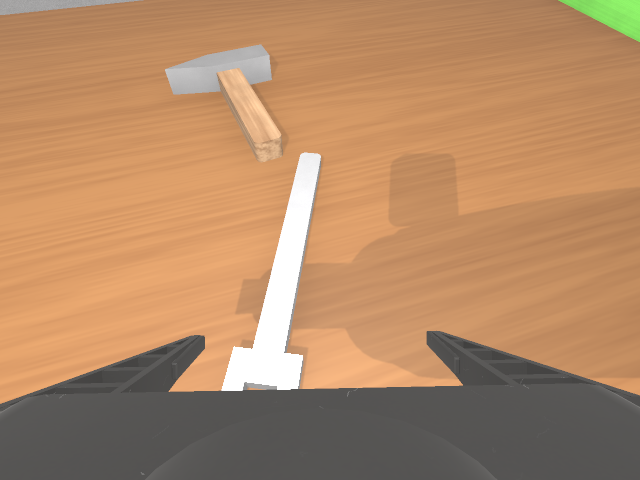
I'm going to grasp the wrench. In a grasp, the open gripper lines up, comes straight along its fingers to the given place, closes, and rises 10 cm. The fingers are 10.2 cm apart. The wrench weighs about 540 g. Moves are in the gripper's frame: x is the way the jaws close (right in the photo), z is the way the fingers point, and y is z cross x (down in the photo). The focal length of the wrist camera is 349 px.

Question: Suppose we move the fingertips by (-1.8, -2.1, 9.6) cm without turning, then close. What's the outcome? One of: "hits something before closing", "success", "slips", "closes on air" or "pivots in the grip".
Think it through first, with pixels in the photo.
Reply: Open fingertips: (220, 270) and (359, 268)
Their height above the table: 1.6 cm
Way in: clear.
Between the pads: nothing. They close 0.3 cm short of it.
Answer: closes on air
